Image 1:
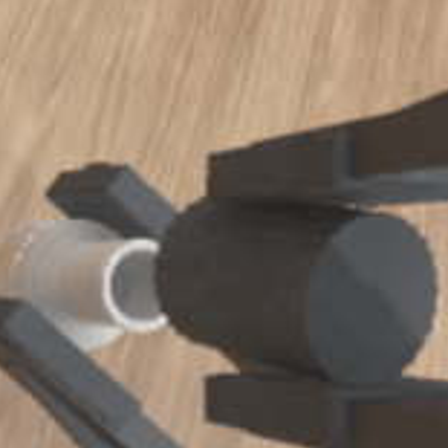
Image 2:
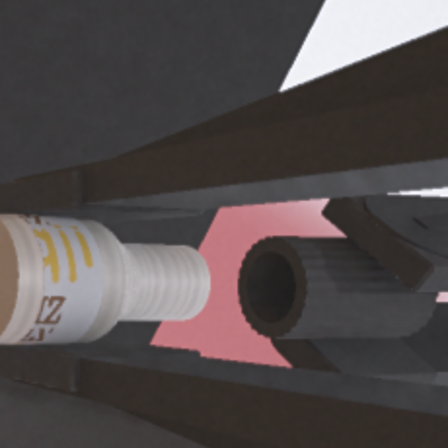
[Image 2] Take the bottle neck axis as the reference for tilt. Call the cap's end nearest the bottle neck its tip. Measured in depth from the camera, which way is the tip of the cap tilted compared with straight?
Away from the camera
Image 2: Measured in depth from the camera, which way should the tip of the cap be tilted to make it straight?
Toward the camera
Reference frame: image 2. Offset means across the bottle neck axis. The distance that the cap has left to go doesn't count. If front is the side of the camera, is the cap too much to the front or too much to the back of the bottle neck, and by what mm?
Too much to the back, 2 mm.
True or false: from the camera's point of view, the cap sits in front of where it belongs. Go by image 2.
False
